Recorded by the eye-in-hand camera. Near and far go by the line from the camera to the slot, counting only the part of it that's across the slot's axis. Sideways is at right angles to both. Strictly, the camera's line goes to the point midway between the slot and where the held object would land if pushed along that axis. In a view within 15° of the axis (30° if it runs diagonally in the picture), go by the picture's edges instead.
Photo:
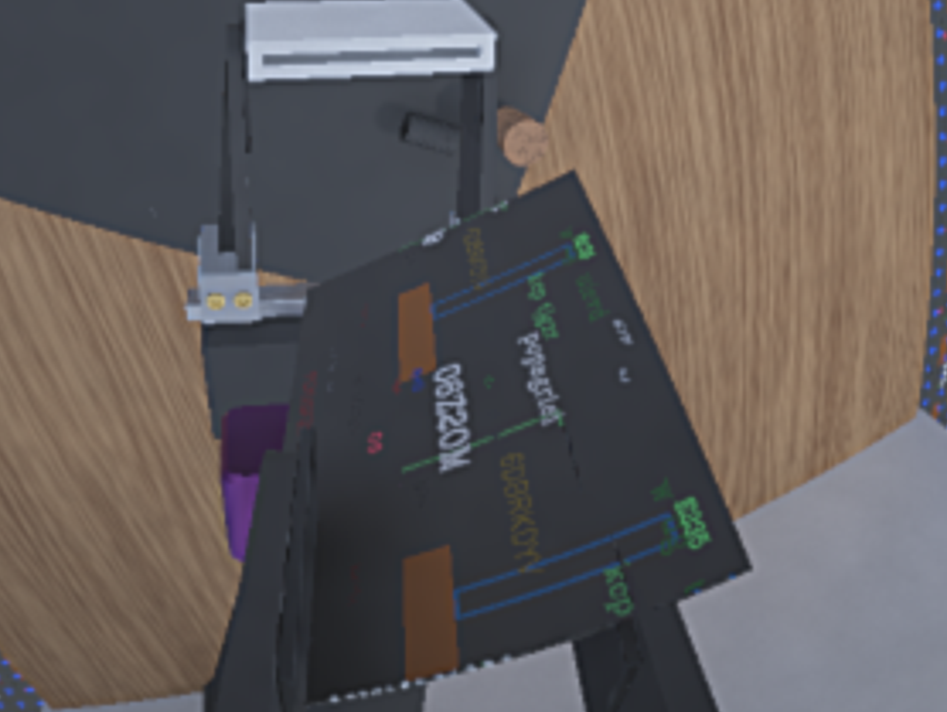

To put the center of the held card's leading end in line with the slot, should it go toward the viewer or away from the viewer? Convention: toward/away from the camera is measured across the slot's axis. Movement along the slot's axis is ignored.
Toward
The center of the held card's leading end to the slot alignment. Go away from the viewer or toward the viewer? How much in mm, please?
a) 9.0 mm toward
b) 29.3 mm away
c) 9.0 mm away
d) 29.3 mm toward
a
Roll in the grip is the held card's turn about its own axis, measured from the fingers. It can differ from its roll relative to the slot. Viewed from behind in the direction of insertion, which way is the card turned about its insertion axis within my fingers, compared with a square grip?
Anticlockwise
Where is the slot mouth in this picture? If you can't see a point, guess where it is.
(373, 56)
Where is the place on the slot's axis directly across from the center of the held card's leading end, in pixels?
(437, 187)
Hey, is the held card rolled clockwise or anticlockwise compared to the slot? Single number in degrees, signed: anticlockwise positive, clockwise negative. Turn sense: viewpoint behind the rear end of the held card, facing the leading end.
29
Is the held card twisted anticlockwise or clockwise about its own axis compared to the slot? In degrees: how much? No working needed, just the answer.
29° anticlockwise
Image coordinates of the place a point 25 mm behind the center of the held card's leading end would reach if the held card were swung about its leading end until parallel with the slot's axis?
(475, 316)
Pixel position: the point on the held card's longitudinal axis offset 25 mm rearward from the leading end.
(447, 315)
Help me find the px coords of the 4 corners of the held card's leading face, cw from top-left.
(313, 285), (567, 171), (569, 175), (315, 289)
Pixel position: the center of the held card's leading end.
(438, 233)
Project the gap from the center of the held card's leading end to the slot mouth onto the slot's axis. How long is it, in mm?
69.5 mm
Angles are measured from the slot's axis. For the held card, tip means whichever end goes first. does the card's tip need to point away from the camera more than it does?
no
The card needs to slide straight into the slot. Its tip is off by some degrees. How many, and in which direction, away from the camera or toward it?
5 degrees, away from the camera.
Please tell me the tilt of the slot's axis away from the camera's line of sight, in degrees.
21
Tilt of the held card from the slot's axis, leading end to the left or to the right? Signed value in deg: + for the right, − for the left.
9
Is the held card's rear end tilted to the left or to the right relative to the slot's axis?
Left
